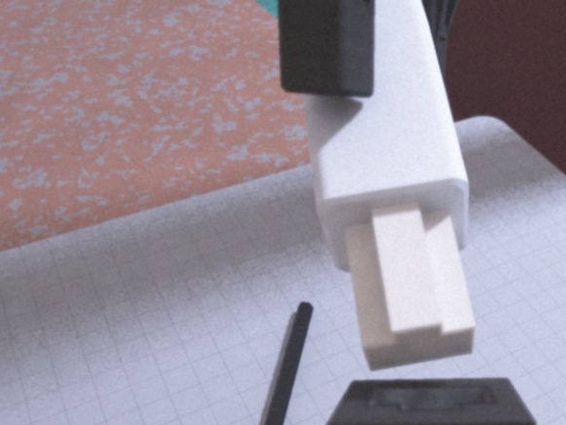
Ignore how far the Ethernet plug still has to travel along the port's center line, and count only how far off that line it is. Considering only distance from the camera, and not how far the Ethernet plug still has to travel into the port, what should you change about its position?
Move it closer to the camera
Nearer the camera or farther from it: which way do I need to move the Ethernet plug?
Nearer the camera.
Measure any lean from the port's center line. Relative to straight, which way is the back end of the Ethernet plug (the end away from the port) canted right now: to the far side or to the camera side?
Far side
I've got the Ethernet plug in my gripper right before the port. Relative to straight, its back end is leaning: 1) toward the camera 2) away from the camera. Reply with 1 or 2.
2
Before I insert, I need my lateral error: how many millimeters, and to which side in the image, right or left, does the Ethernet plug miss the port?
0.9 mm, left
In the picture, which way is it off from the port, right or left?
left
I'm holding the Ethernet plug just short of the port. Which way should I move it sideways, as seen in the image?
Right.
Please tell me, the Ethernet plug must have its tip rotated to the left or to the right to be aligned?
To the left.
